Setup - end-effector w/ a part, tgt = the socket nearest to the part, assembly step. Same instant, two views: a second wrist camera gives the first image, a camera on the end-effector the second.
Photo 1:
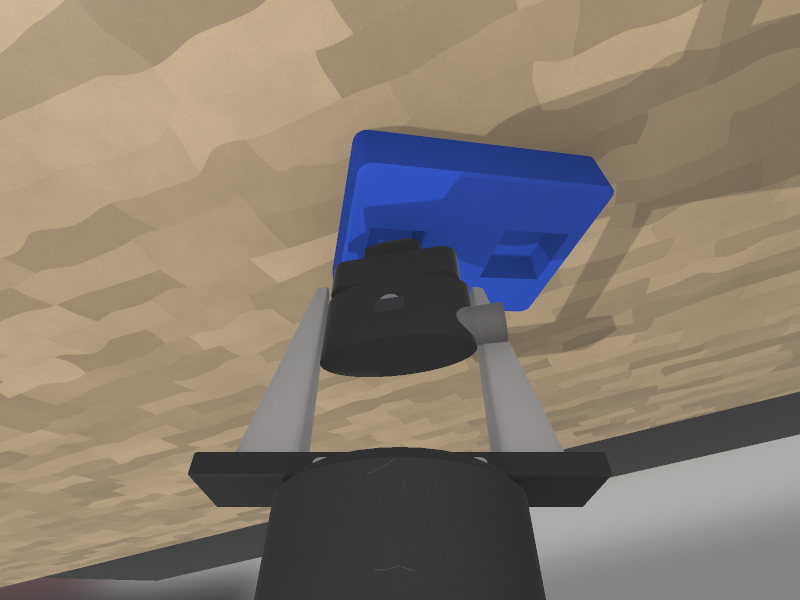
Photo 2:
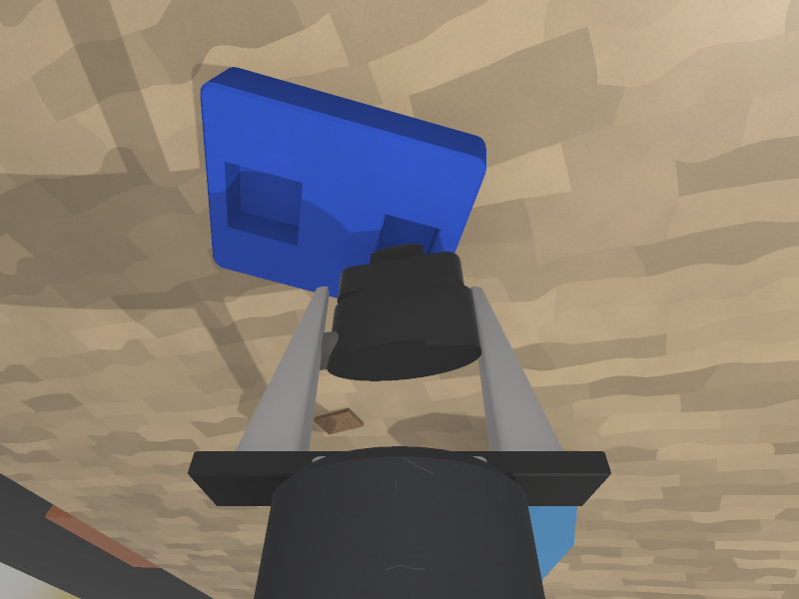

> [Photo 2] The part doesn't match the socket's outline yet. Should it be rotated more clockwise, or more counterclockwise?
It should be rotated more clockwise.
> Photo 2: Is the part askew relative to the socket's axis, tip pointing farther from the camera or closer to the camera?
closer
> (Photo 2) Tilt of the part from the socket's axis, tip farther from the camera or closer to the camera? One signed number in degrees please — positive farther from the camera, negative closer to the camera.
-5
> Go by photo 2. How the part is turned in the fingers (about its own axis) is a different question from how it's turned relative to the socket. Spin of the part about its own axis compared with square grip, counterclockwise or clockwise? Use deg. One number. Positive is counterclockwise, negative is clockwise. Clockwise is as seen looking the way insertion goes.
12
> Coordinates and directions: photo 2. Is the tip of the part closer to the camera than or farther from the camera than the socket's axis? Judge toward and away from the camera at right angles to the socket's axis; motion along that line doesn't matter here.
farther
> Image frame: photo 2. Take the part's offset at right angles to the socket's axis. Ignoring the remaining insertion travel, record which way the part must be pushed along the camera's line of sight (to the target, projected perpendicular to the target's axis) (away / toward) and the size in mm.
Toward, 3.1 mm
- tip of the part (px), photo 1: (397, 249)
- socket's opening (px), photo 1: (394, 250)
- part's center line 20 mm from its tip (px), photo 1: (397, 287)
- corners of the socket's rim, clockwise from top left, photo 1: (372, 229), (426, 232), (412, 268), (363, 266)
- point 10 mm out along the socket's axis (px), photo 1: (397, 269)
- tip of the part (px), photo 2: (402, 254)
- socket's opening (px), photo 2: (405, 244)
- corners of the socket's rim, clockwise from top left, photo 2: (385, 215), (438, 230), (424, 271), (374, 258)
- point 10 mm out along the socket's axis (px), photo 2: (401, 260)
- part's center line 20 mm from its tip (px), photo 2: (402, 292)
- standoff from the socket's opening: 0.0025 m
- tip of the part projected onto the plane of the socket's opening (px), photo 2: (402, 251)
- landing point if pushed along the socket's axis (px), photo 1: (396, 244)
